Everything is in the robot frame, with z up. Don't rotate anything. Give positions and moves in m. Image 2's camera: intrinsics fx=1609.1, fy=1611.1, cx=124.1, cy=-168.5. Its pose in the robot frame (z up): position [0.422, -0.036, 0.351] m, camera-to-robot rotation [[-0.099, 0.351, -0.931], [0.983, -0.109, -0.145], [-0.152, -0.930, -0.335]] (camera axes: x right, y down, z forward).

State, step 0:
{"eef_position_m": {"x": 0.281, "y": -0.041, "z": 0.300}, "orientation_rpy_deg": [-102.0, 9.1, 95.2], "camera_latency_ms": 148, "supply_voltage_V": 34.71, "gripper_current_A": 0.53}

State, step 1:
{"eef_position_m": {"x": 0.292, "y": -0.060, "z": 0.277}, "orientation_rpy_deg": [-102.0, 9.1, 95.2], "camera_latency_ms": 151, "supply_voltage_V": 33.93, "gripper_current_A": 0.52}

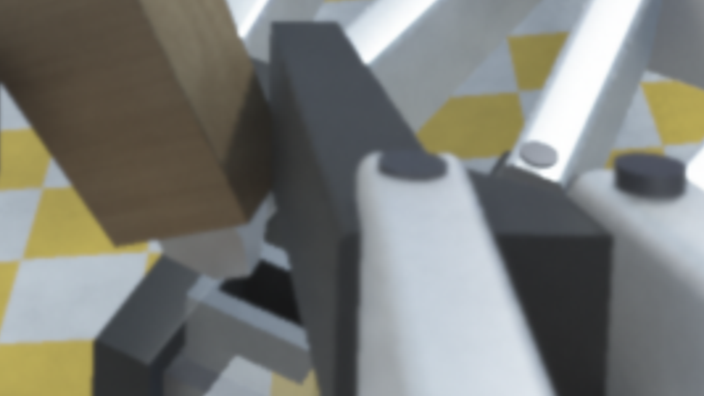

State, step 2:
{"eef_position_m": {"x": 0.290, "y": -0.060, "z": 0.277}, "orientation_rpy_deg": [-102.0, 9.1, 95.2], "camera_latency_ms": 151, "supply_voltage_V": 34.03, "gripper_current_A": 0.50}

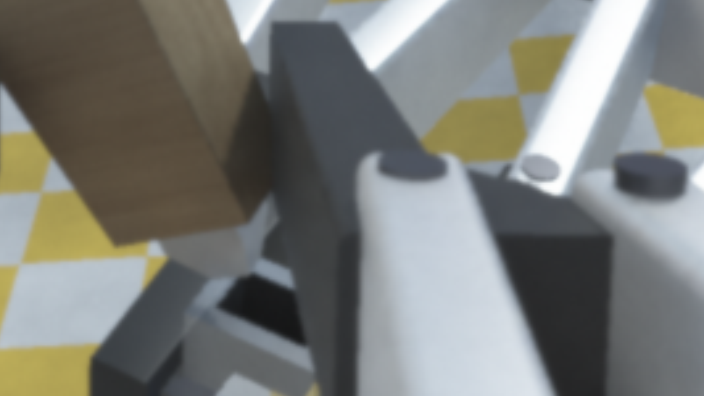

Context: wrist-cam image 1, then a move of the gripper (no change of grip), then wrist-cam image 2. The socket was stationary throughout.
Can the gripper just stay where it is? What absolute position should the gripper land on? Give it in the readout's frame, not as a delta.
{"x": 0.290, "y": -0.060, "z": 0.277}
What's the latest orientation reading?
[-102.0, 9.1, 95.2]
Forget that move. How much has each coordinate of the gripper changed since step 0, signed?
{"x": 0.009, "y": -0.019, "z": -0.023}
